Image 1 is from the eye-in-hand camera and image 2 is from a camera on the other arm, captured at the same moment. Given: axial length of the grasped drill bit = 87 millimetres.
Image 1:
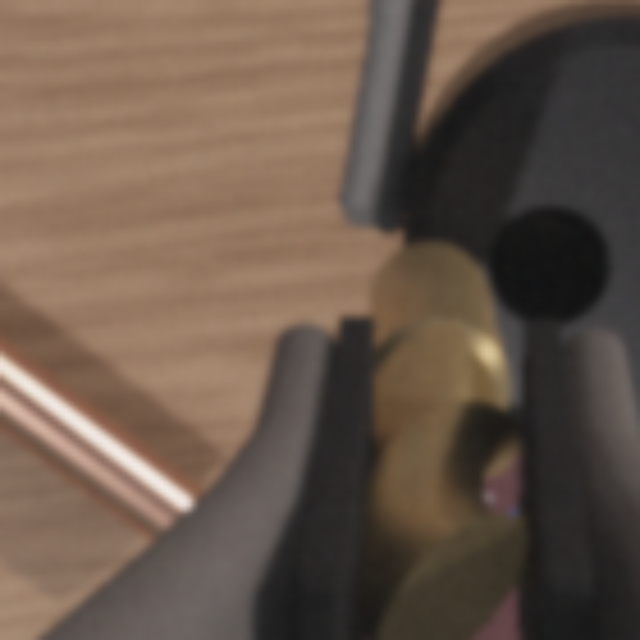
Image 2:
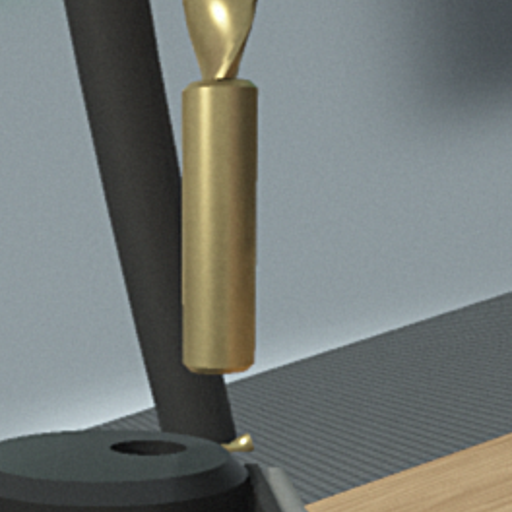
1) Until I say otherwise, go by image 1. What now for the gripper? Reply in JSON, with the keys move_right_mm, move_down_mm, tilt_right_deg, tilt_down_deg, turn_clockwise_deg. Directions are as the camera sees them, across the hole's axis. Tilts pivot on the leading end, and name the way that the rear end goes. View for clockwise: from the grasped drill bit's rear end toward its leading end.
{"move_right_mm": 10.7, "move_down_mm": -1.0, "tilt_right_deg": -2, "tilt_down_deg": 2, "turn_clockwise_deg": 0}
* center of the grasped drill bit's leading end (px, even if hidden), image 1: (428, 300)
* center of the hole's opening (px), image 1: (549, 266)
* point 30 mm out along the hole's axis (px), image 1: (563, 336)
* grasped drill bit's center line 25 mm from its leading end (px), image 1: (433, 355)
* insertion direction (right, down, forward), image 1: [0.02, -0.22, 0.97]
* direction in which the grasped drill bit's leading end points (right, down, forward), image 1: [-0.01, -0.20, 0.98]
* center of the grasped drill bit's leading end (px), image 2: (219, 369)
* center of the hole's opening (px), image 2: (148, 447)
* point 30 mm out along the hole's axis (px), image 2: (149, 233)
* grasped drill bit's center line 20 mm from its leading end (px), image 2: (219, 227)
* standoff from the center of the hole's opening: 10.8 mm
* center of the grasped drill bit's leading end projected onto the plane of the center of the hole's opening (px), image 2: (217, 443)
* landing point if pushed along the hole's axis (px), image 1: (430, 277)
